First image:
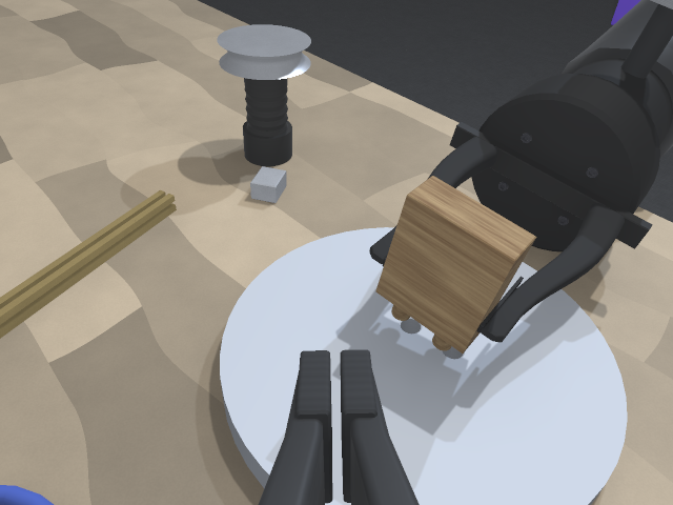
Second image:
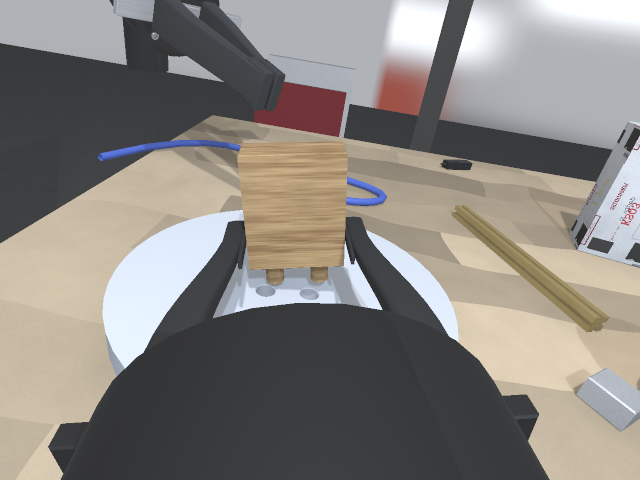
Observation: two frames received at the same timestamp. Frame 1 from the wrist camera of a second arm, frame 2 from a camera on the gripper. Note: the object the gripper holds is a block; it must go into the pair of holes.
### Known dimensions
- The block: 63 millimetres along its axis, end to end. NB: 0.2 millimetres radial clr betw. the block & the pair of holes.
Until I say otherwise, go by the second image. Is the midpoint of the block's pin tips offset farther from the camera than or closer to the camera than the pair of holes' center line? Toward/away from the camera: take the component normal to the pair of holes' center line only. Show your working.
The second image: lower end at (297, 279), pair of holes at (287, 291)
The first image: lower end at (420, 328), pair of holes at (431, 337)
Let g be the gap along the axis, d the offset away from the second image's camera, and s the offset to the right in the second image
s ≈ 3.7 mm
In the second image it looks 6.4 mm out along the axis: 0.8 g + 0.61 d - 0.01 s = 6.4
In the first image it looks 2.5 mm out along the axis: 0.69 g - 0.65 d + 0.33 s = 2.5
Solving: g = 5.3 mm, d = 3.6 mm
So: farther
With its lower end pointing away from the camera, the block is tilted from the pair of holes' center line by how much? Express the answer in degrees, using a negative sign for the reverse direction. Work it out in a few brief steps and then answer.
If it were straight, the block would be seen about 55° from end-on
It's seen about 55° from end-on
Its top leans 55 - 55 = 0°
So: 0
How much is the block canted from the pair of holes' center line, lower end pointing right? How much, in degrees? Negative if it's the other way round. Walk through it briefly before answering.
Lower end at (297, 279)
50 mm back along its center line: (293, 178)
If it were straight, that would be at (312, 179)
The difference has a component of 18.5 px left
At about 2.47 px/mm, that's 18.5 / 2.47 = 7.5 mm
Its top leans asin(7.5 / 50) = 9° that way, so its lower end points right
So: 9
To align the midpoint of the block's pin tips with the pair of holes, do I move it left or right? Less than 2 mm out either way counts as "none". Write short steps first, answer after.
Lower end at (297, 279), pair of holes at (287, 291)
Gap along the axis ≈ 5.3 mm
Pushed straight in, it lands at (296, 288)
Its miss has a component of 7.8 px right
Scale that way ≈ 2.13 px/mm
Offset = 7.8 / 2.13 = 3.7 mm
So: left
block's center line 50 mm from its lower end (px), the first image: (459, 241)
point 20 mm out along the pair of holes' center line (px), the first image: (439, 302)
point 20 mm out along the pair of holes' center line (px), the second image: (292, 255)
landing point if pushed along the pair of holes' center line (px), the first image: (418, 337)
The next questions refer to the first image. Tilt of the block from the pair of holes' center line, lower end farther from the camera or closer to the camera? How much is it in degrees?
farther, 4 degrees
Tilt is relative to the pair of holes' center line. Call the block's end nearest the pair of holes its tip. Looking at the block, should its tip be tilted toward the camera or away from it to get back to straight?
toward
